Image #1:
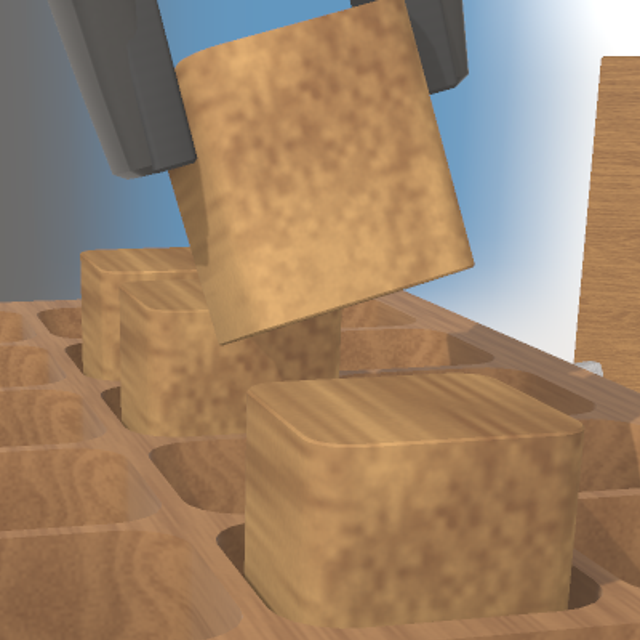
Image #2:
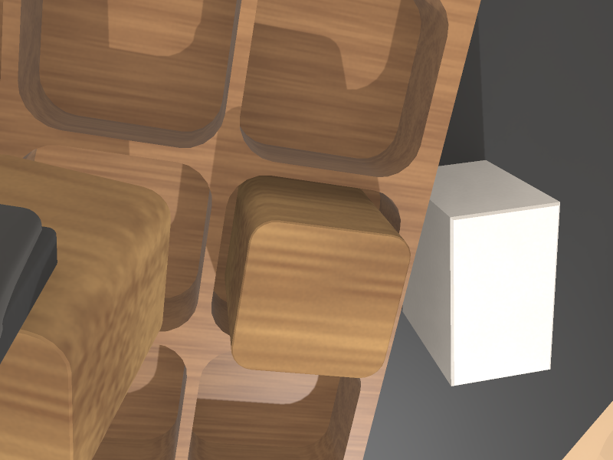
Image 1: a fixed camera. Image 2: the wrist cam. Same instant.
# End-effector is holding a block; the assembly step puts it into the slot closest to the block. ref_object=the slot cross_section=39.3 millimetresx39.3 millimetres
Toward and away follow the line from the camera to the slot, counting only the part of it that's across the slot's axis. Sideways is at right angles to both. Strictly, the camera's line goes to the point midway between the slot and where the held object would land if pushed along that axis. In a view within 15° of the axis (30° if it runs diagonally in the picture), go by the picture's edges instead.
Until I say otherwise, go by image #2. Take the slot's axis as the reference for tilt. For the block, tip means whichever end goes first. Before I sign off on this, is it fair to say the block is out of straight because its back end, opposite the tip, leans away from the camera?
Yes

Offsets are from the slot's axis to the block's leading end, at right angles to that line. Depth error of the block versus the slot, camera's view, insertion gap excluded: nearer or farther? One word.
nearer

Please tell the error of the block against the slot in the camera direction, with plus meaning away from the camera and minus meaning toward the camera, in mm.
-5.8 mm

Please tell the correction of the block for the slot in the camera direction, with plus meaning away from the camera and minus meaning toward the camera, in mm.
+5.8 mm

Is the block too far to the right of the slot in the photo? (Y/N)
N

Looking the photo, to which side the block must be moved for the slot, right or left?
Right

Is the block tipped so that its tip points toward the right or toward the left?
Its tip points toward the right.

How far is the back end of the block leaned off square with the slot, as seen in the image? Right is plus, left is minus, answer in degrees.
-10.2°

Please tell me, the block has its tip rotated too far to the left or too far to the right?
Too far to the right.
